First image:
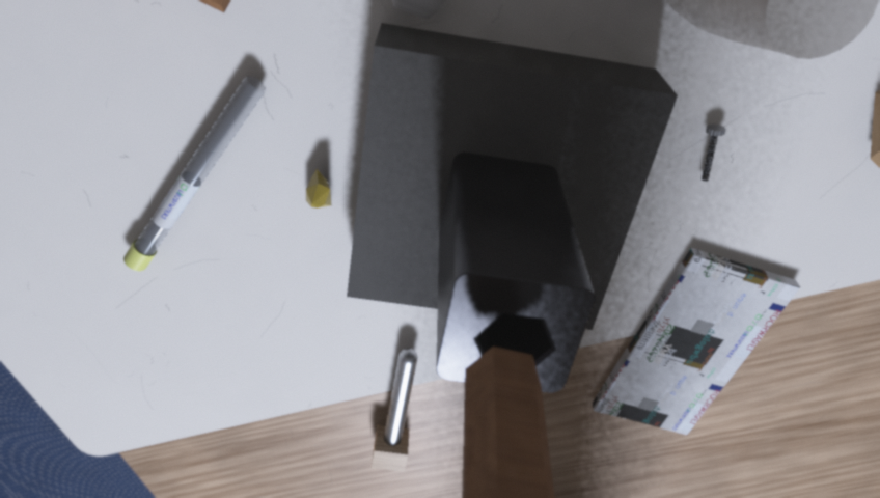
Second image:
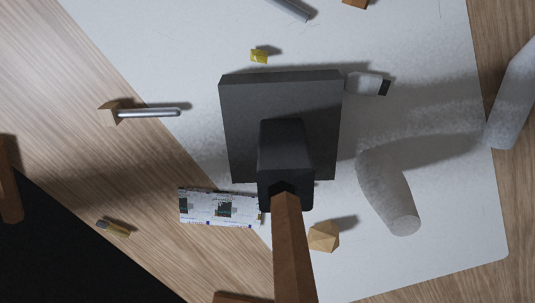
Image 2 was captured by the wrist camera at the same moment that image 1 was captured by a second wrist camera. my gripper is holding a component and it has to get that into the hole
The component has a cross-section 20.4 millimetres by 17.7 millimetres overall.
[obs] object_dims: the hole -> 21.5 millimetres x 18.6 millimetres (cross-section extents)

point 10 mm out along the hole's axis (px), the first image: (518, 369)
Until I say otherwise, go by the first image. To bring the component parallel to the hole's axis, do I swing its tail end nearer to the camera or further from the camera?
further
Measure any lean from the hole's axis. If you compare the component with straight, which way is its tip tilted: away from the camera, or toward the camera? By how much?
Away from the camera, 3 degrees
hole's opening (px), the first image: (514, 344)
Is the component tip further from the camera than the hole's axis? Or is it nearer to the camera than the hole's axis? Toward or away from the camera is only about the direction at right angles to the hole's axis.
nearer
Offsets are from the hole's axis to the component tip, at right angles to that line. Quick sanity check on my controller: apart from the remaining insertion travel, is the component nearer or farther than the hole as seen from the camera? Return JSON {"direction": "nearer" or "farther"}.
{"direction": "nearer"}
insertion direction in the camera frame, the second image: [0.01, -0.54, 0.84]
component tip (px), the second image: (284, 203)
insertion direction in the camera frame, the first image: [0.01, -0.54, 0.84]
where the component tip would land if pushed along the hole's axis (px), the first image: (499, 338)
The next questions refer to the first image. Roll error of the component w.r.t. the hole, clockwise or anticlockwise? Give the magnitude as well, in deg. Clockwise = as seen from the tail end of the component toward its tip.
4° clockwise
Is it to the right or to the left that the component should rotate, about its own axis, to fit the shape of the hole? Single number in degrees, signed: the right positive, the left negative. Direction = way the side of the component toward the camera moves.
-4
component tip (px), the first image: (503, 376)
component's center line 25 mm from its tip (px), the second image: (288, 233)
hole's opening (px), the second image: (282, 193)
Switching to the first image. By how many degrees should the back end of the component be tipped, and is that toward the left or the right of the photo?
2°, toward the right.
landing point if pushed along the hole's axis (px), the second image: (283, 188)
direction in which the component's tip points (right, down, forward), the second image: [-0.02, -0.50, 0.87]
